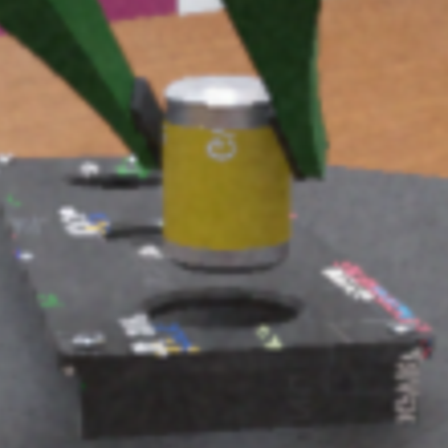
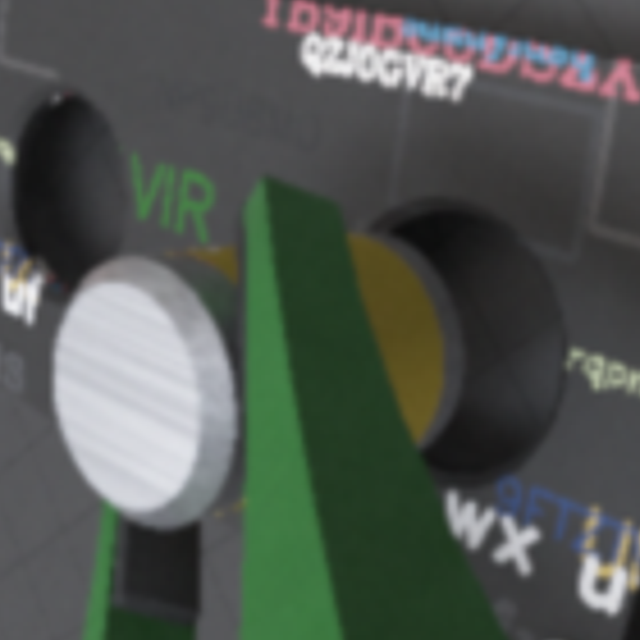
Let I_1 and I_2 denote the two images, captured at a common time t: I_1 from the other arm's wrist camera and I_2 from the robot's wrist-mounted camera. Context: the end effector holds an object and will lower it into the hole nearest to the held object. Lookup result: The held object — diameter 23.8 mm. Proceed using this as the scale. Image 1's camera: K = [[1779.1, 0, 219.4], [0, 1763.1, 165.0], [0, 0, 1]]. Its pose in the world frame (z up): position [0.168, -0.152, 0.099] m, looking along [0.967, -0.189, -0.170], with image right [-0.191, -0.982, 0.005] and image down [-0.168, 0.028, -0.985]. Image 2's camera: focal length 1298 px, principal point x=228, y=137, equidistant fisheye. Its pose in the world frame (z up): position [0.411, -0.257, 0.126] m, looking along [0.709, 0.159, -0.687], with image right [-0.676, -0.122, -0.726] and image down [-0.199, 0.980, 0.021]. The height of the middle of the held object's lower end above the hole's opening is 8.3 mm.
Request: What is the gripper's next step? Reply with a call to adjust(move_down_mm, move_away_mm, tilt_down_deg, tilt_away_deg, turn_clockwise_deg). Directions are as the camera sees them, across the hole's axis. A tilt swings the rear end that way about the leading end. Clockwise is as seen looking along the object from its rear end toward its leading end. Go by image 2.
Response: adjust(1.4, -0.9, 0, 0, 0)
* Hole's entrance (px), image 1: x=223, y=307
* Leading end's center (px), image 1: x=227, y=262
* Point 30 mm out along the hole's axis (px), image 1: x=224, y=151
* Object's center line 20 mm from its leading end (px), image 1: x=227, y=159
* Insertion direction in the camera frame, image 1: [0.00, 0.99, 0.17]
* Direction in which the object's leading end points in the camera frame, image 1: [0.00, 0.99, 0.17]
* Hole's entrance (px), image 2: x=440, y=345
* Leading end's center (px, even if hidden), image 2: x=382, y=344
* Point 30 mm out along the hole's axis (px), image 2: x=240, y=390
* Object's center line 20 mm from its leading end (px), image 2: x=243, y=373
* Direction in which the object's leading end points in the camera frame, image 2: [0.73, -0.02, 0.69]
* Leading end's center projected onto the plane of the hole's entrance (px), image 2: x=431, y=333
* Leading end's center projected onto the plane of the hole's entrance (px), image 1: x=226, y=305
